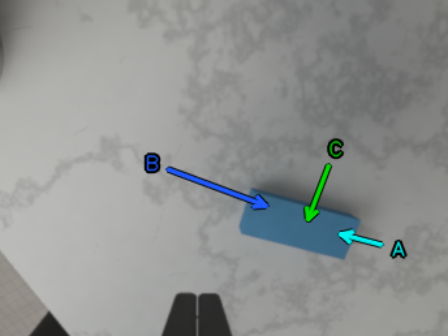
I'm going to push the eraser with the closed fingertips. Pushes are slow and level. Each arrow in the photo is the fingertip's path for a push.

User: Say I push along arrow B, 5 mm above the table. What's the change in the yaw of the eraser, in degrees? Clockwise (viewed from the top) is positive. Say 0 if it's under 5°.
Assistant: 0
